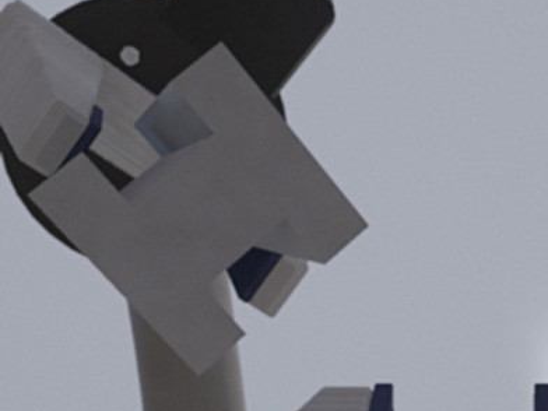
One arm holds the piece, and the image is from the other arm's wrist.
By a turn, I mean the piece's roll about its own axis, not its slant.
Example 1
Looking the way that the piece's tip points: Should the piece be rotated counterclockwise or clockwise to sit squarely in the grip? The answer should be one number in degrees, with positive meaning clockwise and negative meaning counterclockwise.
16

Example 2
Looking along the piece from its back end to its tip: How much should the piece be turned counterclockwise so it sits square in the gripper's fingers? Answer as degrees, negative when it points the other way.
-16

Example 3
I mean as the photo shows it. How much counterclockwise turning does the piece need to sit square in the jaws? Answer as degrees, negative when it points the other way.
16

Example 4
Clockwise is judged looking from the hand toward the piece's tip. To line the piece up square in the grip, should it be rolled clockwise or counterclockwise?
clockwise
